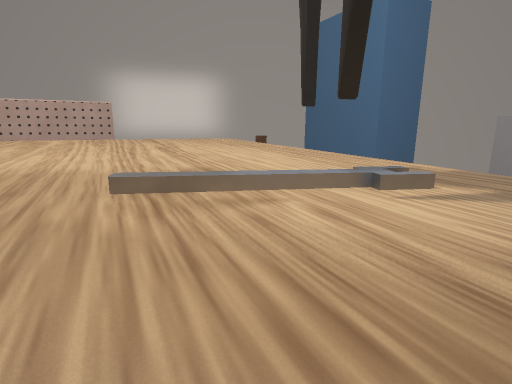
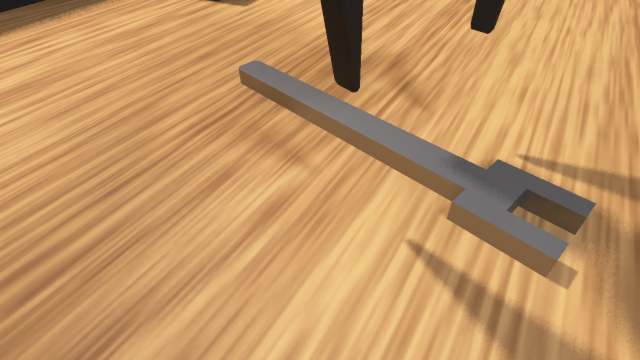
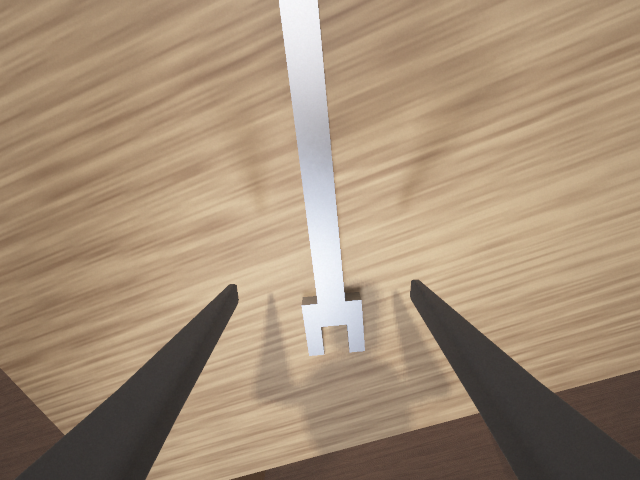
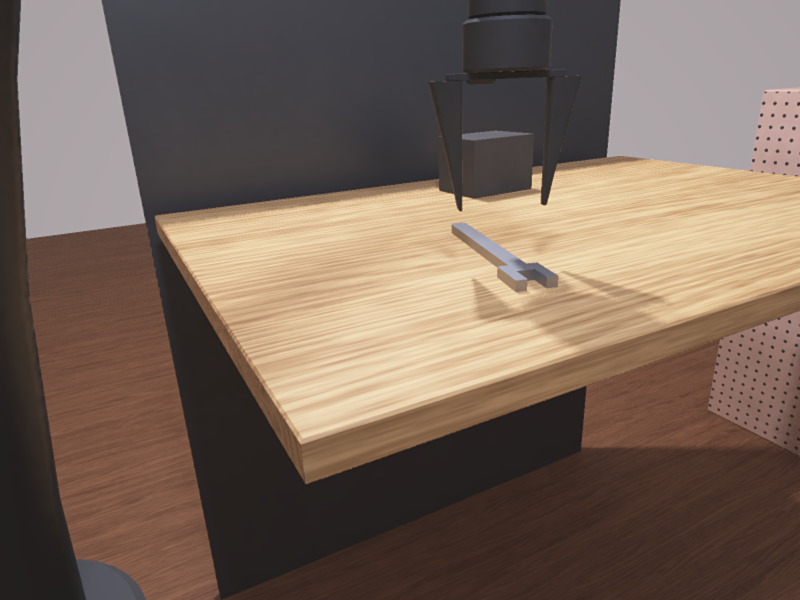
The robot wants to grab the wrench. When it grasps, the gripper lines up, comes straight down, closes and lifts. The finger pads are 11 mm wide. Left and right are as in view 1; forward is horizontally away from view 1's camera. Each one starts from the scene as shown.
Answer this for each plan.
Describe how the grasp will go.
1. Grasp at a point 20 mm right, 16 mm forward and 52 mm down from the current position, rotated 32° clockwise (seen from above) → It swings in the fingers, since they grip too far from its center of mass.
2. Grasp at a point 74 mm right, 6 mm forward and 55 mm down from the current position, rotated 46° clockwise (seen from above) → It swings in the fingers, since they grip too far from its center of mass.
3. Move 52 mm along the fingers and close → It's held firmly, and lifts cleanly.
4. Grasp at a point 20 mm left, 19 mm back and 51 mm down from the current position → It's held firmly, and lifts cleanly.
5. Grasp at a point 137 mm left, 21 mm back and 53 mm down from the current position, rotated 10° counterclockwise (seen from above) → It swings in the fingers, since they grip too far from its center of mass.
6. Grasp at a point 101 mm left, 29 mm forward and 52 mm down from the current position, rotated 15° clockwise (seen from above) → A finger hits the wrench on the way in.
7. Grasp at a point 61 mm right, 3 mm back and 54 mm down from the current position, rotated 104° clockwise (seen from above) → A finger hits the wrench on the way in.
